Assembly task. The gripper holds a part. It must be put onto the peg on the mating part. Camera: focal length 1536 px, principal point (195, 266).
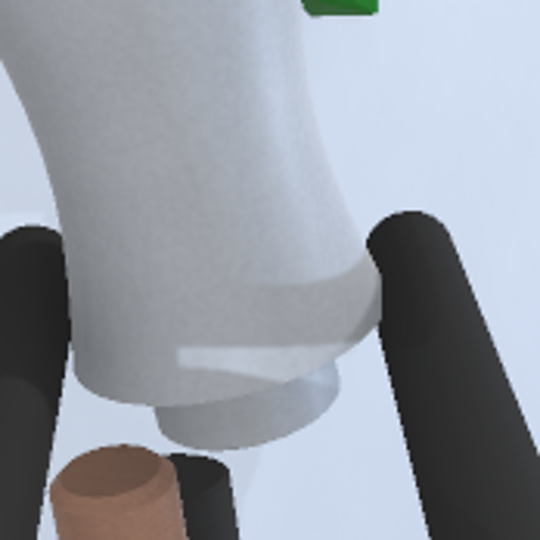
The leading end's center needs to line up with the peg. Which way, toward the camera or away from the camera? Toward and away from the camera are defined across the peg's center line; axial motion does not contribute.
toward
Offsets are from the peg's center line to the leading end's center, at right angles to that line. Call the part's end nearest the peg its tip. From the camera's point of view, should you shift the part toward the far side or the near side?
The near side
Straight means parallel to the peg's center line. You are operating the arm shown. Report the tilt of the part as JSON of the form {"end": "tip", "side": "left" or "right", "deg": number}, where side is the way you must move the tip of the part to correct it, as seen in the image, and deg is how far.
{"end": "tip", "side": "left", "deg": 6}
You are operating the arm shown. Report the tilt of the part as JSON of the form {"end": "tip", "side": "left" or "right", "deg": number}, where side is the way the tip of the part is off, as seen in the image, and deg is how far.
{"end": "tip", "side": "right", "deg": 6}
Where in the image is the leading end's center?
(249, 403)
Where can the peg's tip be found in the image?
(110, 470)
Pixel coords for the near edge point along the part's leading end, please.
(260, 446)
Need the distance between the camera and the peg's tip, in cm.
14.3 cm
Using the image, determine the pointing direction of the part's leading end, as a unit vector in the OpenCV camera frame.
[0.24, 0.90, 0.36]
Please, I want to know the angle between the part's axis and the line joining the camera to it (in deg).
63°
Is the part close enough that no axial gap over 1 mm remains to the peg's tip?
yes
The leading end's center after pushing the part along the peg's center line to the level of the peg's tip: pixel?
(250, 412)
